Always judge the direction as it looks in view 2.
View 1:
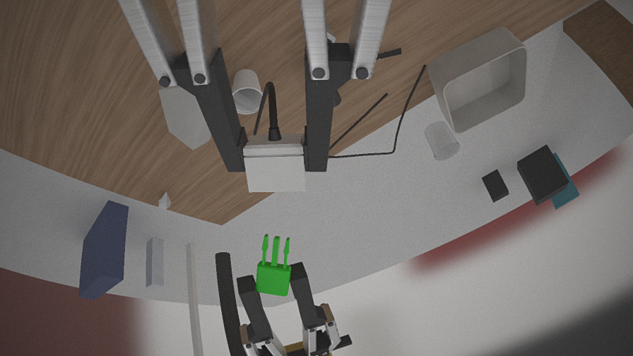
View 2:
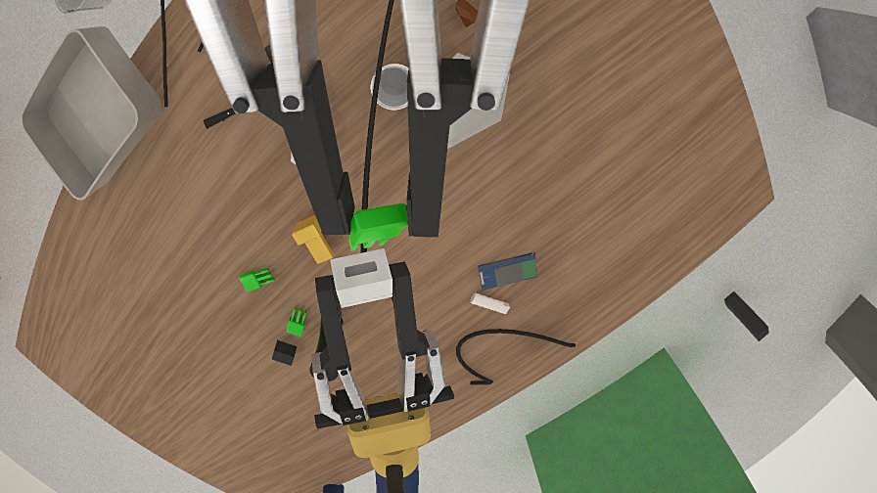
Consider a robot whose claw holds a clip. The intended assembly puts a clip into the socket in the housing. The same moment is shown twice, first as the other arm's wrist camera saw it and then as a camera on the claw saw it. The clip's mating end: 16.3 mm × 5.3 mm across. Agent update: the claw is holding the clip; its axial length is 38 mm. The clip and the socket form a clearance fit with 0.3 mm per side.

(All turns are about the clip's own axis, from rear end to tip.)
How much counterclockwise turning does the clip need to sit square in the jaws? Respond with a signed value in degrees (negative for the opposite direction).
-17.4
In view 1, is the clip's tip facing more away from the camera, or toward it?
toward
